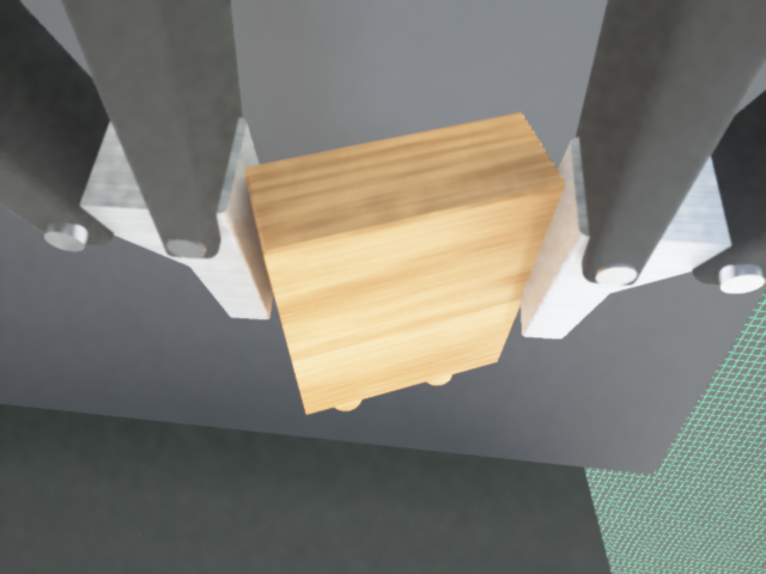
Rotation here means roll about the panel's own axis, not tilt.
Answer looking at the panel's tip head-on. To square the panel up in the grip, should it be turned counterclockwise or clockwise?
counterclockwise
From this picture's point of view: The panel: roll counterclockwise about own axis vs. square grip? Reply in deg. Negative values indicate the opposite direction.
21
